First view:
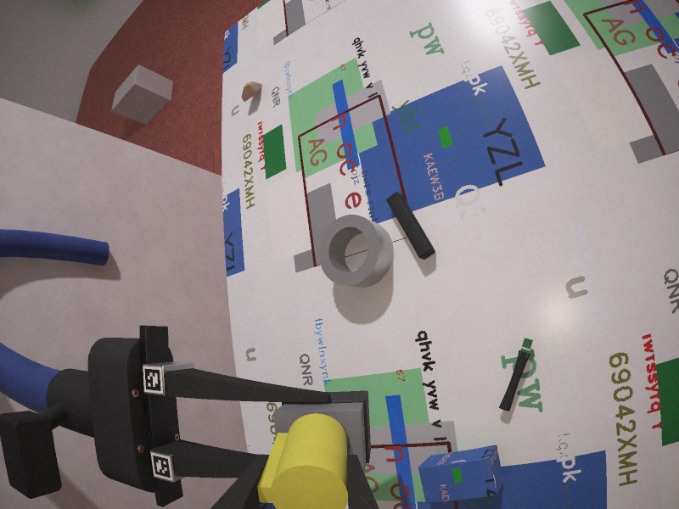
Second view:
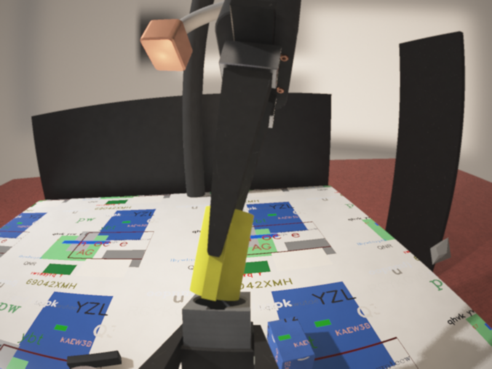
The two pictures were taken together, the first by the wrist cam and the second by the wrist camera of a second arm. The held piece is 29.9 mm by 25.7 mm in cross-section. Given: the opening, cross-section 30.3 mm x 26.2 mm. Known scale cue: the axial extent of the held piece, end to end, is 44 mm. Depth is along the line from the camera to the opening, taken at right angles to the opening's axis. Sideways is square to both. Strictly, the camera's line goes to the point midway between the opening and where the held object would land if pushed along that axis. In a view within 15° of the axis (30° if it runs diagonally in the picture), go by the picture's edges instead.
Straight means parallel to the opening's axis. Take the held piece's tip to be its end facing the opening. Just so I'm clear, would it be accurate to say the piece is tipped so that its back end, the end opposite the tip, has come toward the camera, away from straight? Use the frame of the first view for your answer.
No

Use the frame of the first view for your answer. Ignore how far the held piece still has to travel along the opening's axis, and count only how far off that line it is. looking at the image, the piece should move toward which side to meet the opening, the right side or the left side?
the right side

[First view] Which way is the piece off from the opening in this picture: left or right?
left

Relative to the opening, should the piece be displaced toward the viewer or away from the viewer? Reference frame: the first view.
Away from the viewer

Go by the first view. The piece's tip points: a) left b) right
a

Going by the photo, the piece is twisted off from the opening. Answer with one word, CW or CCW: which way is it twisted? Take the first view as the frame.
CW

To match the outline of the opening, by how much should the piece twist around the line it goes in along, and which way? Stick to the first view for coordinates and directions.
Anticlockwise, 2°.
